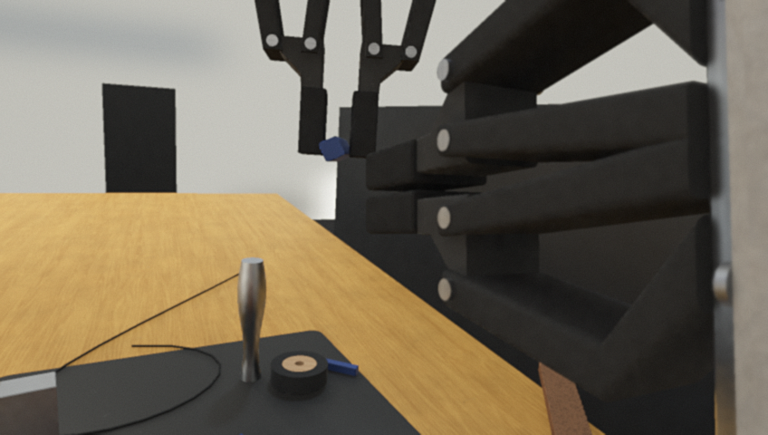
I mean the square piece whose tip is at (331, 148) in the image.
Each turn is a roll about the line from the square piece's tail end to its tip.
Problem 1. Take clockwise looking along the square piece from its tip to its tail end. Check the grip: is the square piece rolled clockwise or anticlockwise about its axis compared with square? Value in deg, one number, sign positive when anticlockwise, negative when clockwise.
+27
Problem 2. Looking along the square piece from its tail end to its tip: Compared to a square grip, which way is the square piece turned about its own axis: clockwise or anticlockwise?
clockwise
